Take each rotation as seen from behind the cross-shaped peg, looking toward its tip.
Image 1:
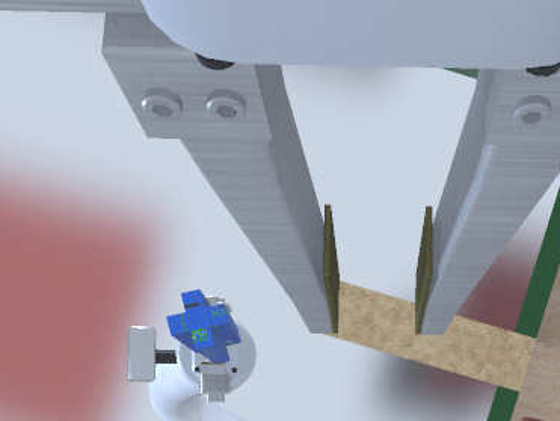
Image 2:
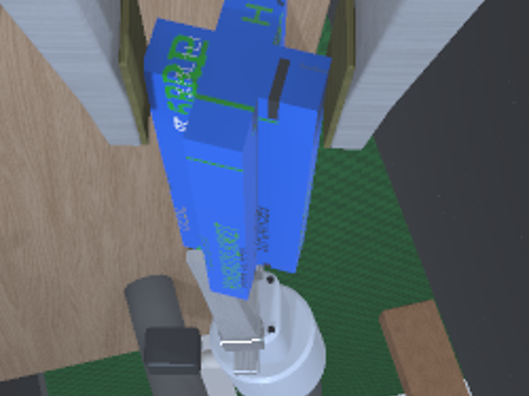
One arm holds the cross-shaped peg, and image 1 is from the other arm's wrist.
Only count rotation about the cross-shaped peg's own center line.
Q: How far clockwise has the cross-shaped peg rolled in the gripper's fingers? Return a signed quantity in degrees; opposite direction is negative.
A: 14
